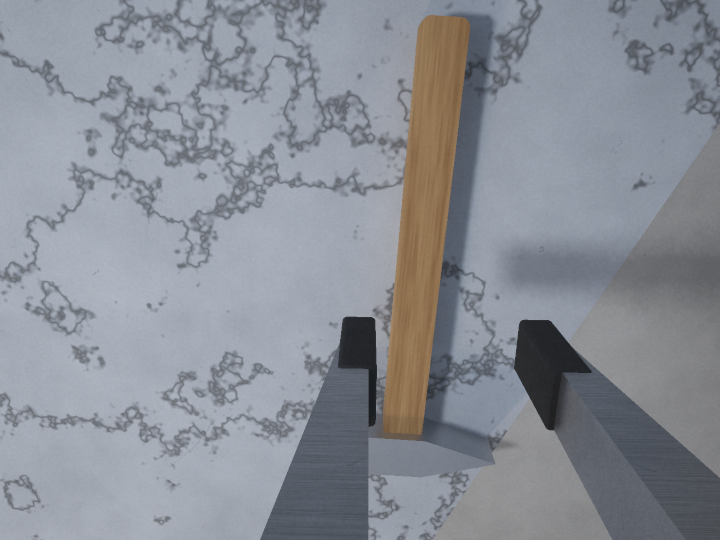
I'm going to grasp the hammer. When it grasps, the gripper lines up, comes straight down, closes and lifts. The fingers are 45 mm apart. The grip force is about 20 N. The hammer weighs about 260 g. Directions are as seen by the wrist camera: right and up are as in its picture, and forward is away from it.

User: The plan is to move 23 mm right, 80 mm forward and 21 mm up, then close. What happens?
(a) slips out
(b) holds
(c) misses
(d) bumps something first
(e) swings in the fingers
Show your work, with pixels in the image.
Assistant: Open fingertips: (418, 274) and (514, 276)
Their height above the table: 4 mm
Way in: a finger hits the hammer at (399, 264).
Answer: d
